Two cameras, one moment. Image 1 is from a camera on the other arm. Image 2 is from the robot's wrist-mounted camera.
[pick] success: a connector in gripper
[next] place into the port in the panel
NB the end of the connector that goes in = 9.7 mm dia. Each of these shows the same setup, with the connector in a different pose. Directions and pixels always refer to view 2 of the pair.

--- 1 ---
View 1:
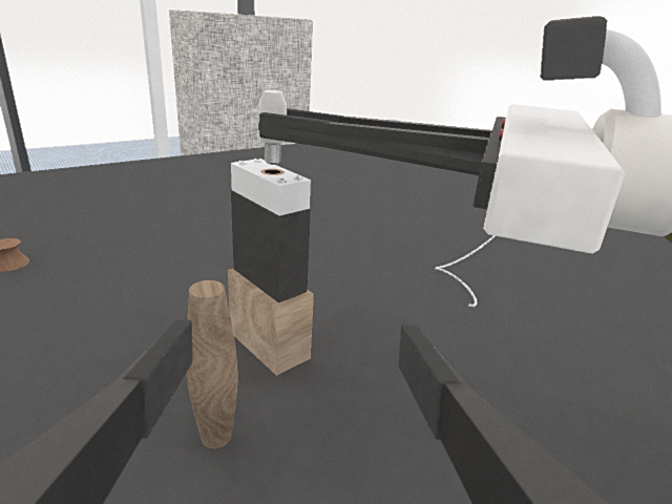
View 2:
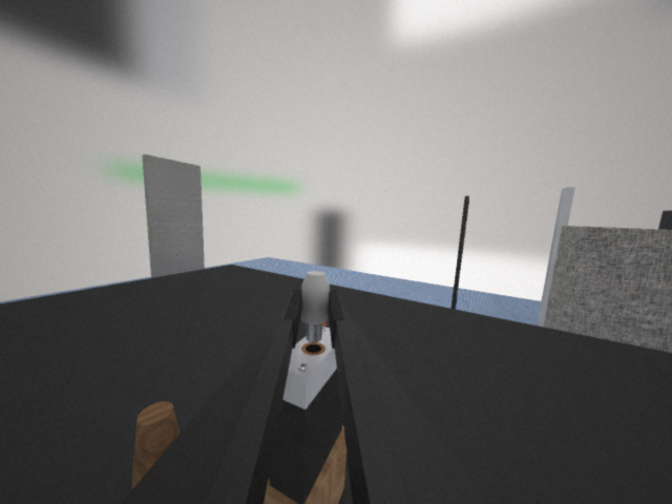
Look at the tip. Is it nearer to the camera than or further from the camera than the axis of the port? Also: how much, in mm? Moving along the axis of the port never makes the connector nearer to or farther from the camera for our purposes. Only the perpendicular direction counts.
0.0 mm
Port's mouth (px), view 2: (313, 348)

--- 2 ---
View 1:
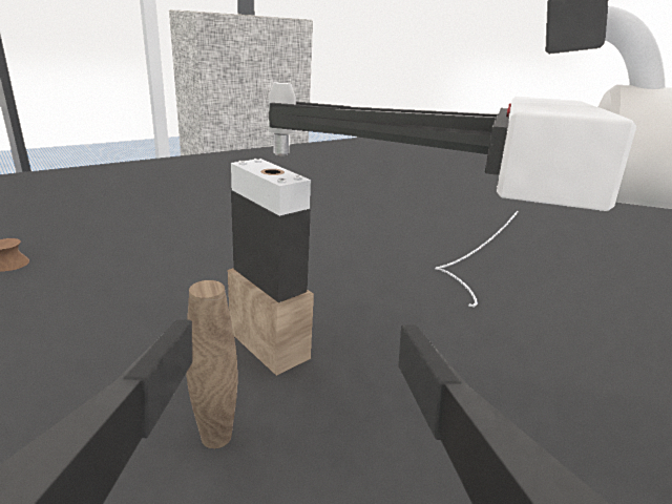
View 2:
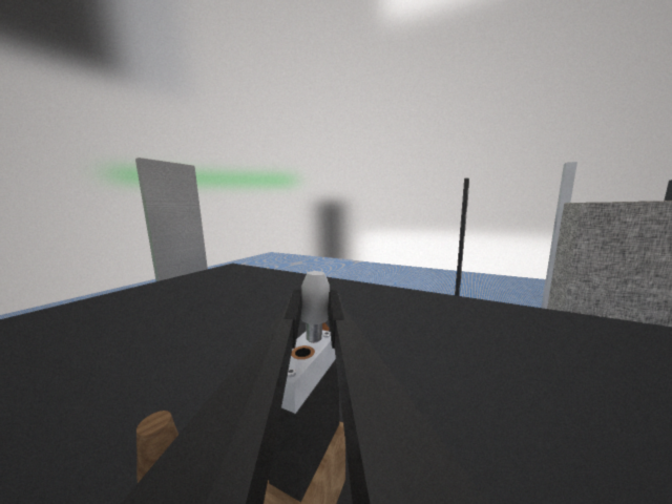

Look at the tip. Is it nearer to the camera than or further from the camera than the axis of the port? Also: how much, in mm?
3.0 mm nearer
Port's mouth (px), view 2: (303, 352)

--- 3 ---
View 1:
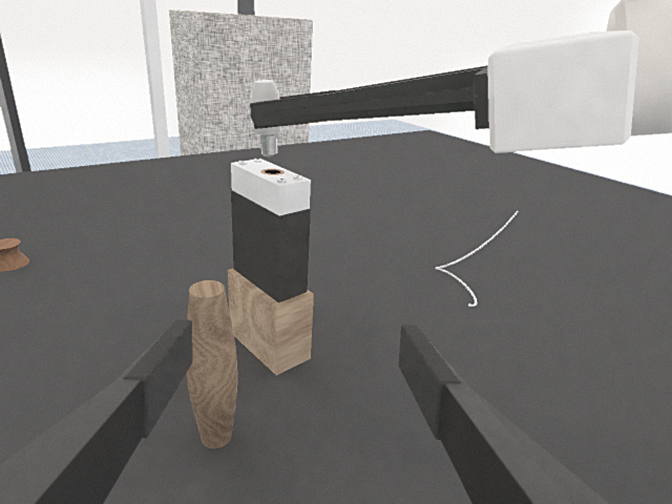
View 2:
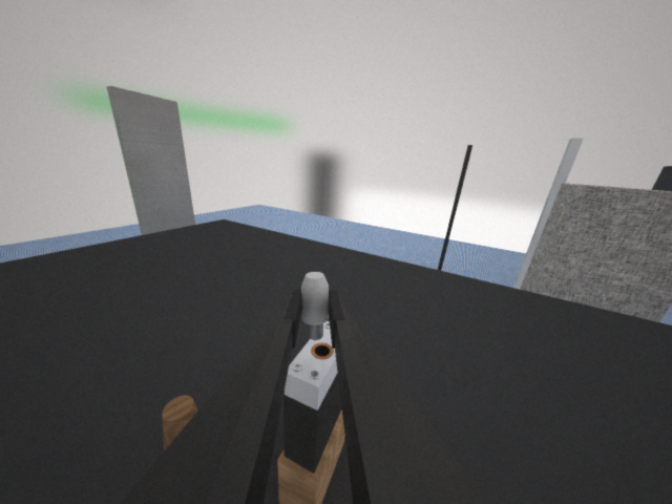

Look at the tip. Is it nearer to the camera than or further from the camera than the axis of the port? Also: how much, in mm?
0.8 mm nearer
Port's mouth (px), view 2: (322, 350)

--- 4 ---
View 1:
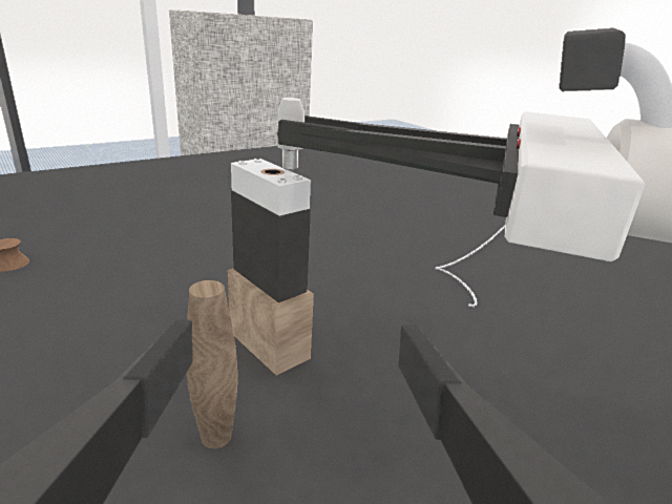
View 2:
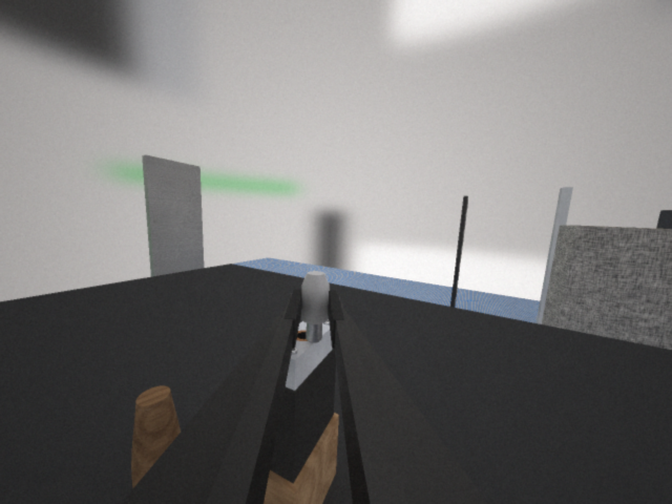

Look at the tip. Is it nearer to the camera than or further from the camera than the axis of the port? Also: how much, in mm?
9.0 mm nearer
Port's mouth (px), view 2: (304, 335)

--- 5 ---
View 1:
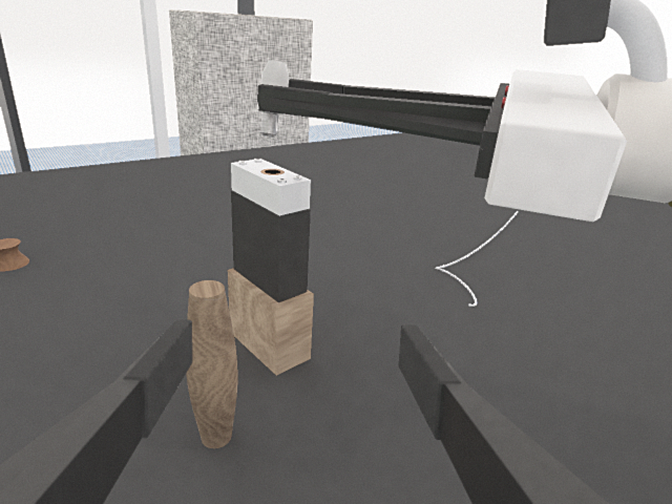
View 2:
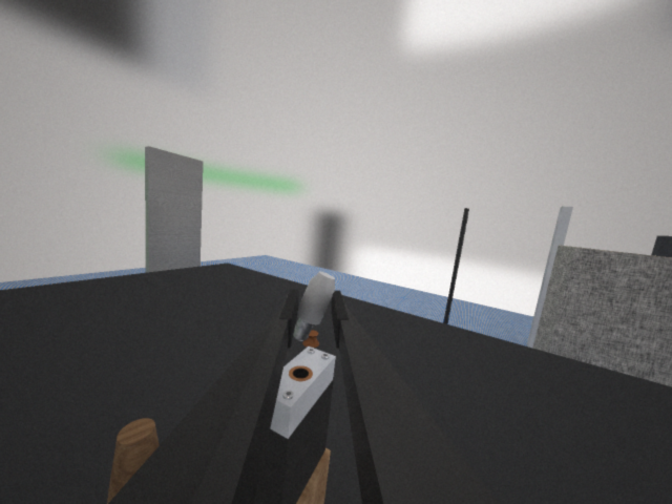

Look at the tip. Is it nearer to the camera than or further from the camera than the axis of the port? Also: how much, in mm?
1.7 mm further
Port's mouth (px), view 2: (300, 373)

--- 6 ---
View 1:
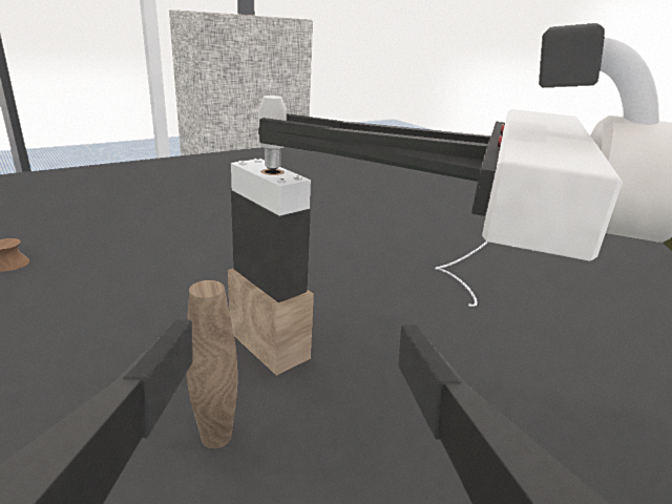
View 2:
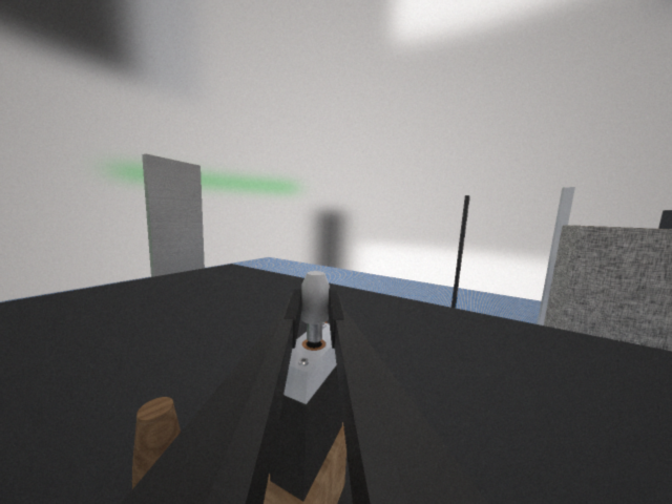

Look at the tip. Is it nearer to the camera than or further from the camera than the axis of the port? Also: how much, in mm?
0.0 mm
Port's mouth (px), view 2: (314, 343)
